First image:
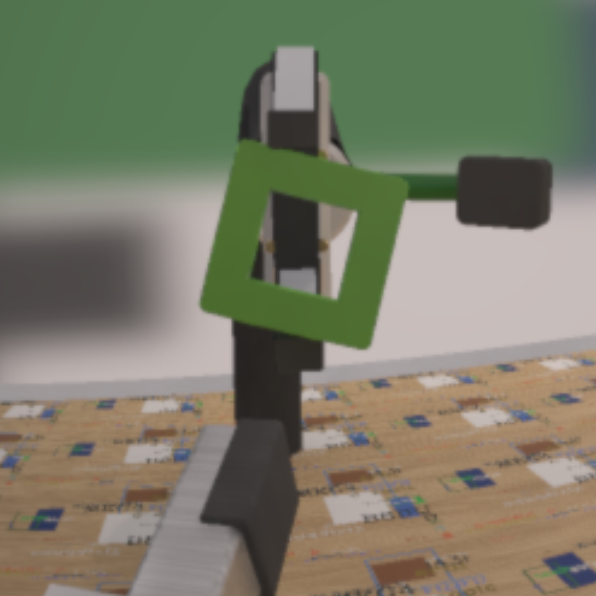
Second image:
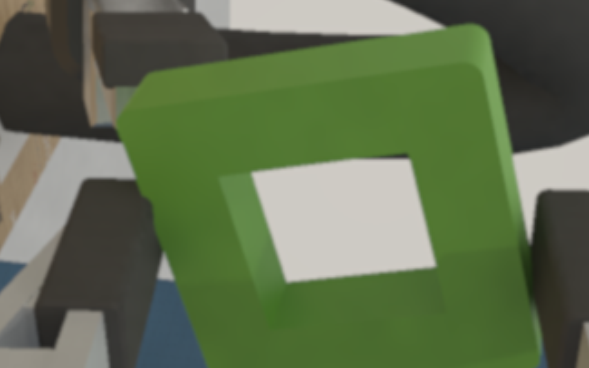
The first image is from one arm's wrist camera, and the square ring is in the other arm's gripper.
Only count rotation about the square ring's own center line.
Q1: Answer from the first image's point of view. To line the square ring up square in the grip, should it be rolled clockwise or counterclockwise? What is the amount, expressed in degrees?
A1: counterclockwise, 15°
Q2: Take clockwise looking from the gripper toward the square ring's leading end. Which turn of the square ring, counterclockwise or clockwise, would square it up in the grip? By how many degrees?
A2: clockwise, 15°
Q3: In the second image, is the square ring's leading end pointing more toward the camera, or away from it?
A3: away
